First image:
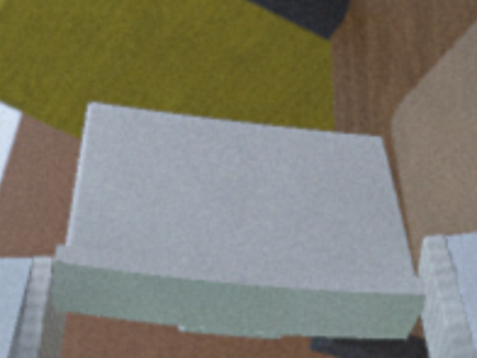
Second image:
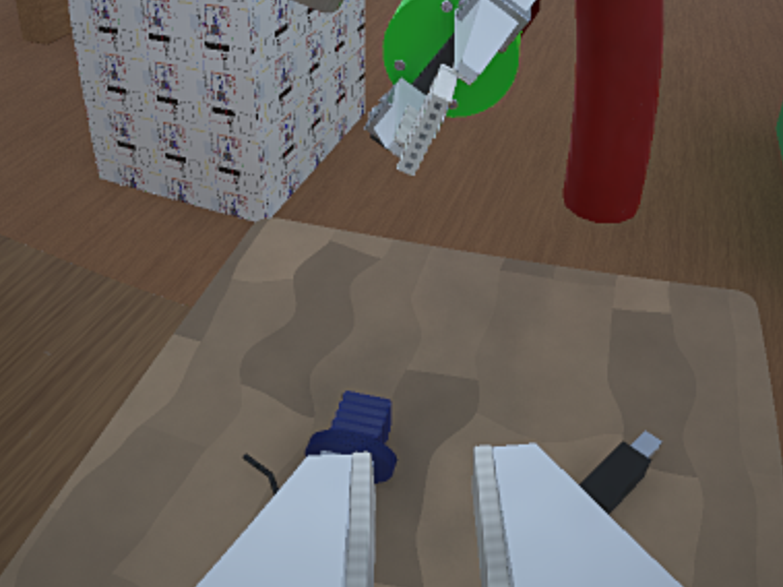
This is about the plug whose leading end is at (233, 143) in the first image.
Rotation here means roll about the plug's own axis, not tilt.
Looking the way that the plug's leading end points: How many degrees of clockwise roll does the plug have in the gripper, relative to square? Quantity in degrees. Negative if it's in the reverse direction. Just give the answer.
13
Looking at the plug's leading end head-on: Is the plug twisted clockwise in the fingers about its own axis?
No
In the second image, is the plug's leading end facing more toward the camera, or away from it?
Toward
